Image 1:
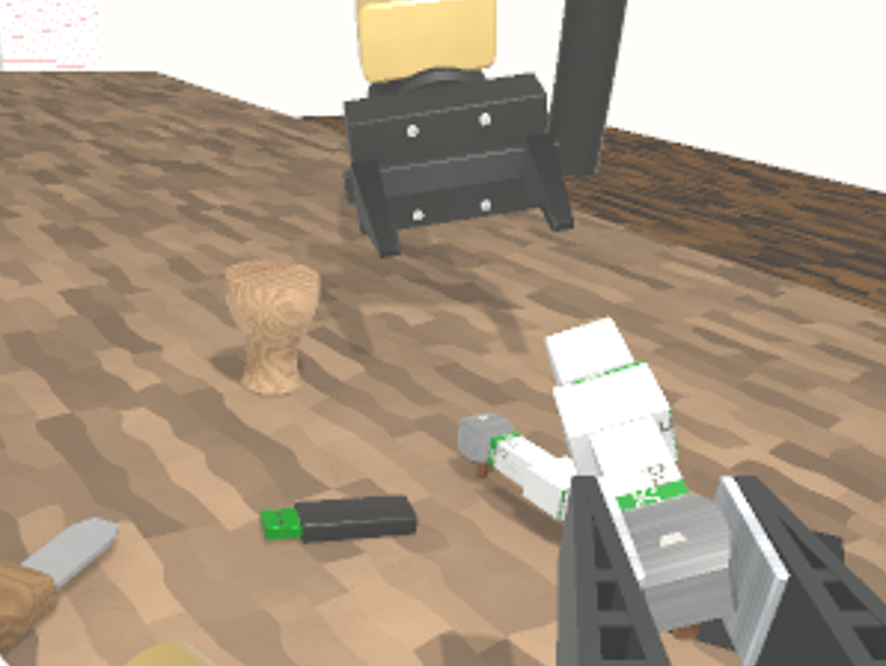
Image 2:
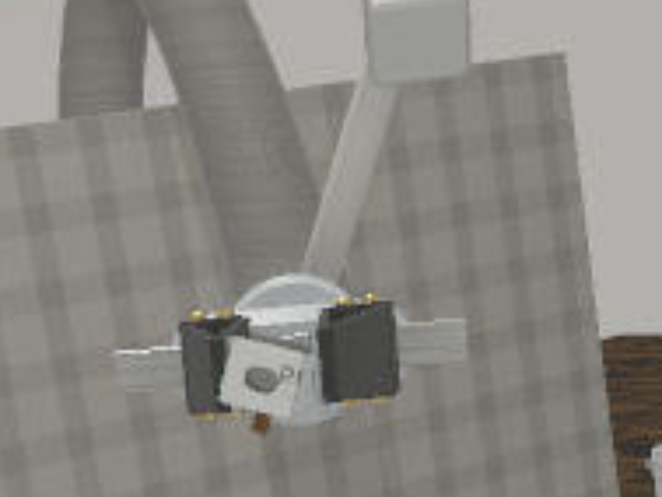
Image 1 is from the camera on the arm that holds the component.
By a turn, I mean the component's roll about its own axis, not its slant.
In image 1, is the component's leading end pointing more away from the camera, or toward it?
Away

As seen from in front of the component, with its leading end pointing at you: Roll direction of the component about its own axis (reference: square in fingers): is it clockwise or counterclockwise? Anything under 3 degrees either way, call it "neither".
Clockwise

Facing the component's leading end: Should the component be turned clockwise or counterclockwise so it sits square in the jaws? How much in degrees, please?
Counterclockwise, 19.7 degrees

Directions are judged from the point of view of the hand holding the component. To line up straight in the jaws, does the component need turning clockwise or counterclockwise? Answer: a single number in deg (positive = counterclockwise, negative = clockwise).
-19.7

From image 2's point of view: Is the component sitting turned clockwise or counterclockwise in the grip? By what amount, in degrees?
Clockwise, 19.7 degrees
